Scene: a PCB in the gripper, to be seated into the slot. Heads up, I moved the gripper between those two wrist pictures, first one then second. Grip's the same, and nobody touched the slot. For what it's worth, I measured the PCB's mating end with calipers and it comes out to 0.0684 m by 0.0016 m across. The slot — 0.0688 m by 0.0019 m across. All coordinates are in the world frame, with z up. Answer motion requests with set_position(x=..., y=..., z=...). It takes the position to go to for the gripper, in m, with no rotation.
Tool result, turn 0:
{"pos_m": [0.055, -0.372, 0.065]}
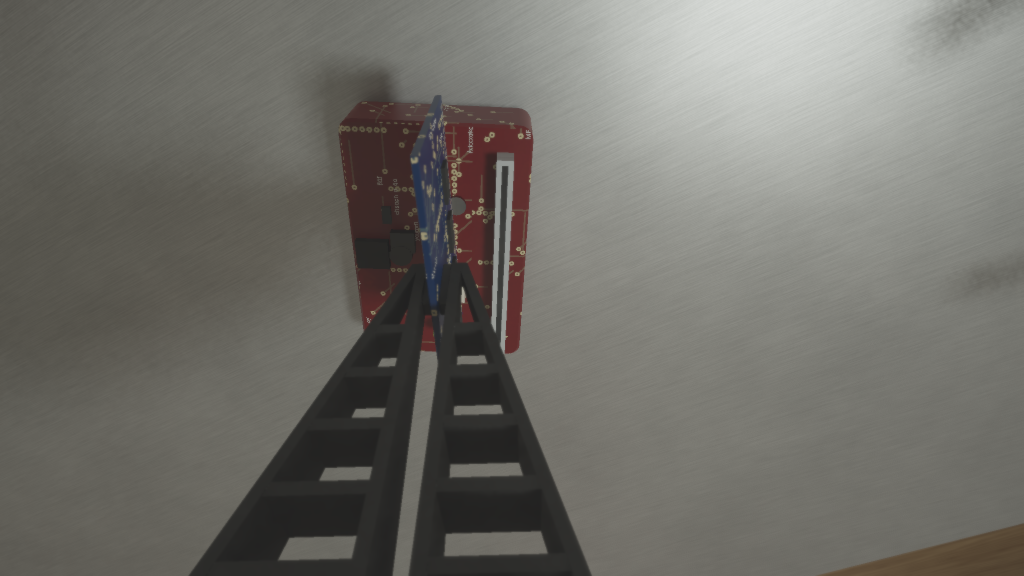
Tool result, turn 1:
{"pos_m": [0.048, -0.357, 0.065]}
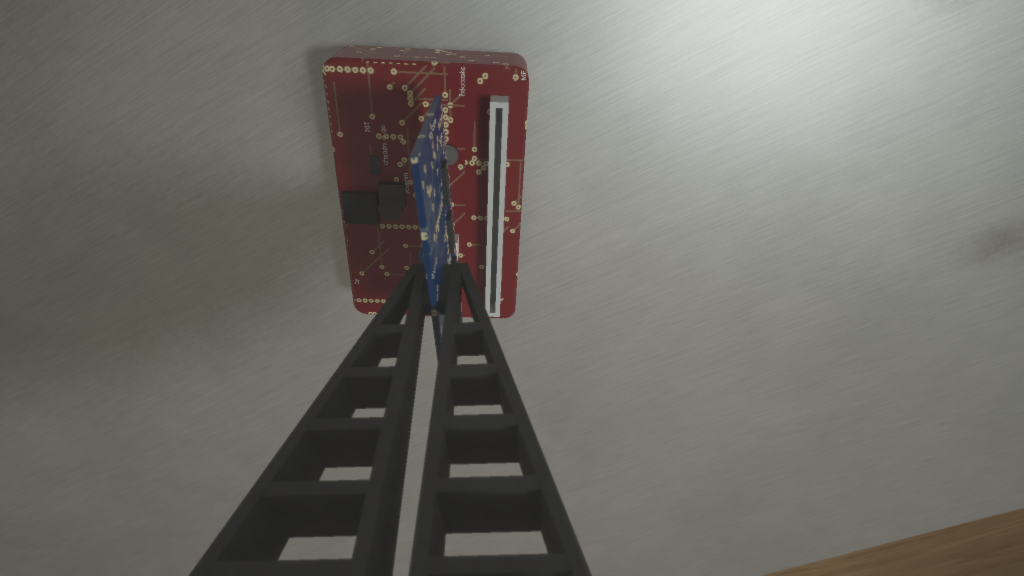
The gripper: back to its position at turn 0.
set_position(x=0.055, y=-0.372, z=0.065)
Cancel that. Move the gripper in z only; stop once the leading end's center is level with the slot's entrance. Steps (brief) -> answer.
Now at [0.048, -0.357, 0.065]
Move by [0.000, 0.000, -0.008]
x: 0.048 + 0.000 = 0.048
y: -0.357 + 0.000 = -0.357
z: 0.065 - 0.008 = 0.057
So: set_position(x=0.048, y=-0.357, z=0.057)
